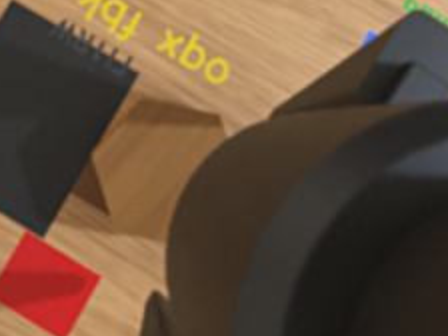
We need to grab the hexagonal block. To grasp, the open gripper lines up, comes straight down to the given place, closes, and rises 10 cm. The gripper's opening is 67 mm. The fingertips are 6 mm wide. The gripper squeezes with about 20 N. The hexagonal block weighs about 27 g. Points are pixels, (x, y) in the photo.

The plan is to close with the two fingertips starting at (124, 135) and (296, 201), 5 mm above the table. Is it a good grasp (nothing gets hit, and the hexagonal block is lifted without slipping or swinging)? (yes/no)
no
